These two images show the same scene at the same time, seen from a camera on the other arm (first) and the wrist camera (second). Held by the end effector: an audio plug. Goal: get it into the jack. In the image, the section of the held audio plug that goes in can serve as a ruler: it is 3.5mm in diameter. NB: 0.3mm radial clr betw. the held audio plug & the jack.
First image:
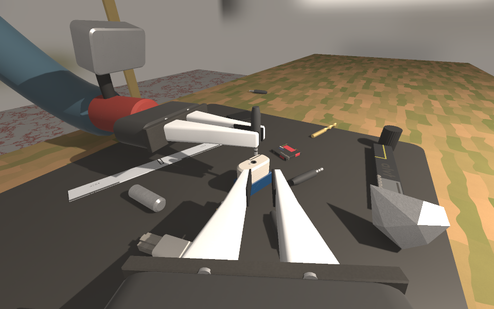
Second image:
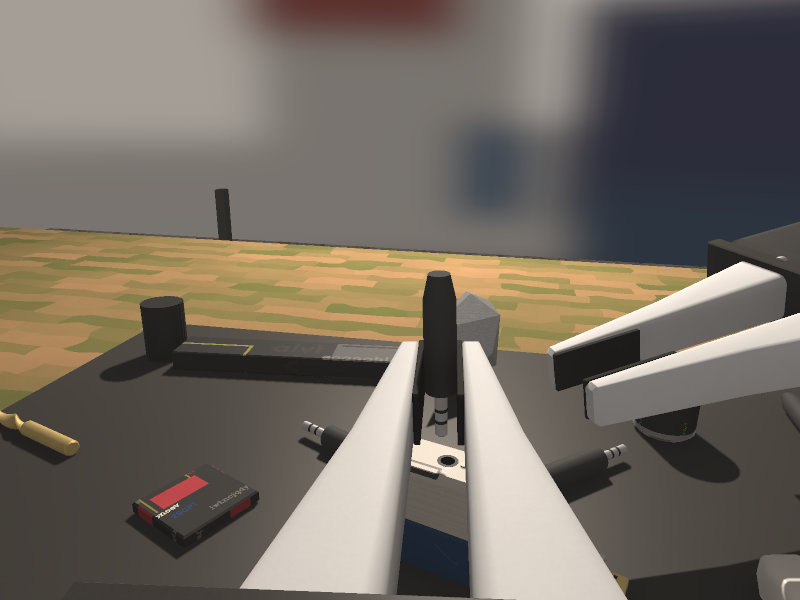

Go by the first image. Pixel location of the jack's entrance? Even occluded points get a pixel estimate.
x=253, y=162
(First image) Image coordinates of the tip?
x=255, y=154
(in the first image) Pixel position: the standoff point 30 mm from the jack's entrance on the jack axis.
x=254, y=134
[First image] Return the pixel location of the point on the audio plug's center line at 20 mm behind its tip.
x=255, y=135
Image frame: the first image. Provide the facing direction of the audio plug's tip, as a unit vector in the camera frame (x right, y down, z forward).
[0.02, 0.88, 0.48]
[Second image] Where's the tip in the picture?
x=441, y=434
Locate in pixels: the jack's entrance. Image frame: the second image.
x=447, y=460
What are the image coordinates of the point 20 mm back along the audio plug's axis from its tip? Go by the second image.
x=440, y=370
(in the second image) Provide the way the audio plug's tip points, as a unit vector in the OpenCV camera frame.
[0.04, 0.94, 0.34]
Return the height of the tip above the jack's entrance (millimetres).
7.4
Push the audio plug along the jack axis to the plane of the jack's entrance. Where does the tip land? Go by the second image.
x=440, y=457
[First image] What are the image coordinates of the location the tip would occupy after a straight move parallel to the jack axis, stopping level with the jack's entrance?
x=255, y=161
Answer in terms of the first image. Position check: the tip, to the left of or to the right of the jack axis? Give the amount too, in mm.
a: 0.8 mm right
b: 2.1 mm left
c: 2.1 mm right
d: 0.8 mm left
c
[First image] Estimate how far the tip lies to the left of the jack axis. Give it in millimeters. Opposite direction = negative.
-2.1
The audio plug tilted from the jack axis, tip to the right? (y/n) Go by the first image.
Yes
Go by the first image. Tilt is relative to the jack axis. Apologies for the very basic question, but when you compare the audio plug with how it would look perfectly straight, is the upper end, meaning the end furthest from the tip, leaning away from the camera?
Yes
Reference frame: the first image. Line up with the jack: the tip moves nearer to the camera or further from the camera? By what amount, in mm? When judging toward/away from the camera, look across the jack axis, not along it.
1.4 mm nearer
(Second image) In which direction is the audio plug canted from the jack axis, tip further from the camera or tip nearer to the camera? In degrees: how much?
3° further
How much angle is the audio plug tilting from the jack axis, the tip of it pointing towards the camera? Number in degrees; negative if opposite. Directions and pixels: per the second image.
-3
